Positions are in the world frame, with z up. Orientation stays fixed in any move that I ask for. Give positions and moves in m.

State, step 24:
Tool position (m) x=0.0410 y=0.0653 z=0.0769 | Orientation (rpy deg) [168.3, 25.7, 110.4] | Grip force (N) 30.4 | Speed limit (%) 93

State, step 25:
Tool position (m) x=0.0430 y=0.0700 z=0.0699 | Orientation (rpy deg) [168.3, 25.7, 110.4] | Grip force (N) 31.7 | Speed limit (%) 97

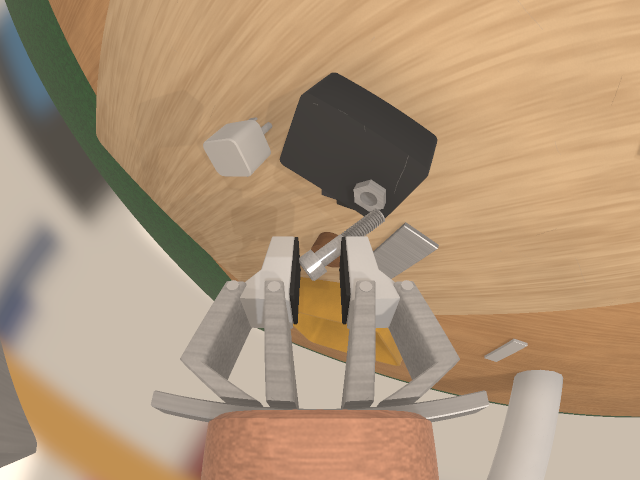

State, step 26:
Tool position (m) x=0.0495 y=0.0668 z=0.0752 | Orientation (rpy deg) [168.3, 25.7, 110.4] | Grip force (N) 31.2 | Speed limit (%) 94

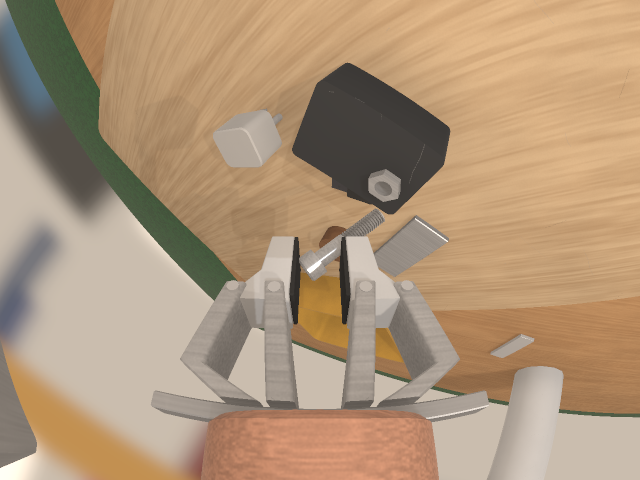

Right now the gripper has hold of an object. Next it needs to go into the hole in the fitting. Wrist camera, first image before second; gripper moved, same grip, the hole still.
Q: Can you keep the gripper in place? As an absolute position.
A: x=0.0495 y=0.0668 z=0.0752
